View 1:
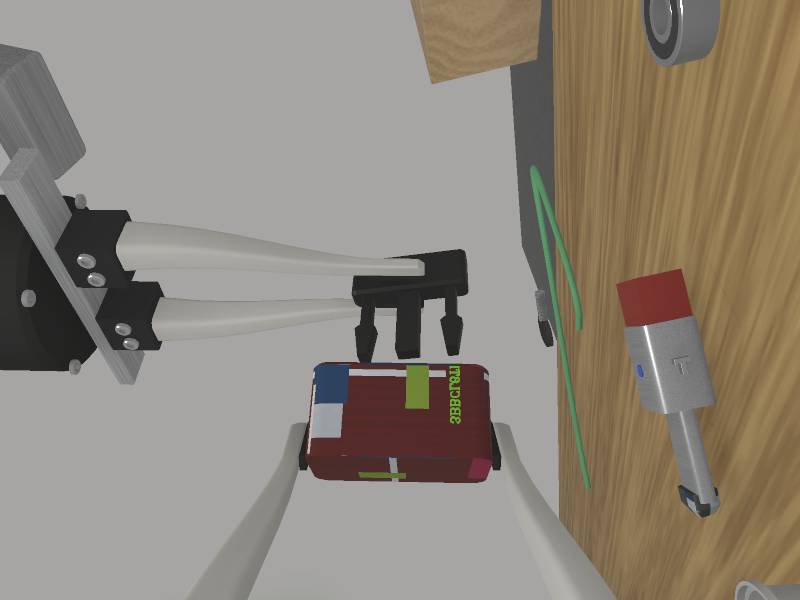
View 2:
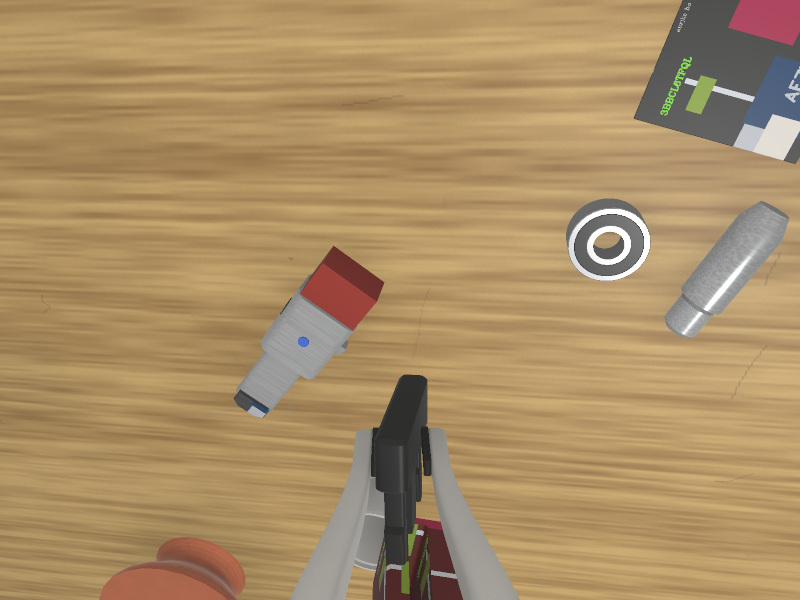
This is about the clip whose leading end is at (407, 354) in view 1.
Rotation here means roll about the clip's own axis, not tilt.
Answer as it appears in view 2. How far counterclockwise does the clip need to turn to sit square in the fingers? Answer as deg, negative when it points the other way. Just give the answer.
11
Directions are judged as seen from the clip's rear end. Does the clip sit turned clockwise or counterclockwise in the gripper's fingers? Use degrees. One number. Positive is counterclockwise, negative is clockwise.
-11
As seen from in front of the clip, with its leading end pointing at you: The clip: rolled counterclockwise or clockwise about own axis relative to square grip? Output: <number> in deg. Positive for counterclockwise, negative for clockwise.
11
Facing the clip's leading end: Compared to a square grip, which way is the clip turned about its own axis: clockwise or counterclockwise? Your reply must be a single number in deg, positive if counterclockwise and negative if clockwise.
11
